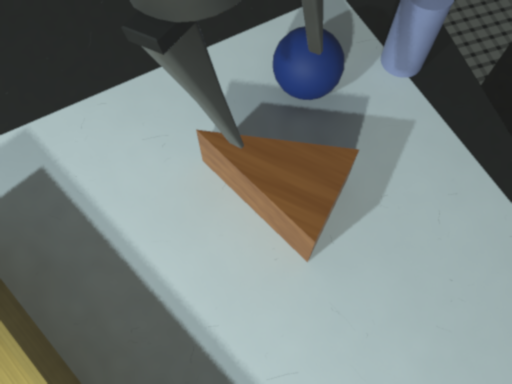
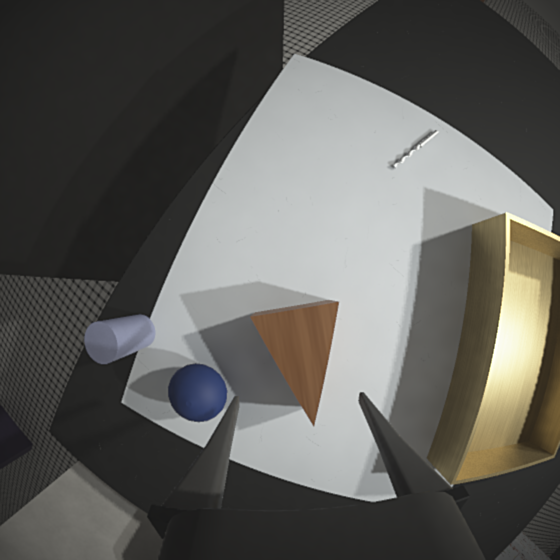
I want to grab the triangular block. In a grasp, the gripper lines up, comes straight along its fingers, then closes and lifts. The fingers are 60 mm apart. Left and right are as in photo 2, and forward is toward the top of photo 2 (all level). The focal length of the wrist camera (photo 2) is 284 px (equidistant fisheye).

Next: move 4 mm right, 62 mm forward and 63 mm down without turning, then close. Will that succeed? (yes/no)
no
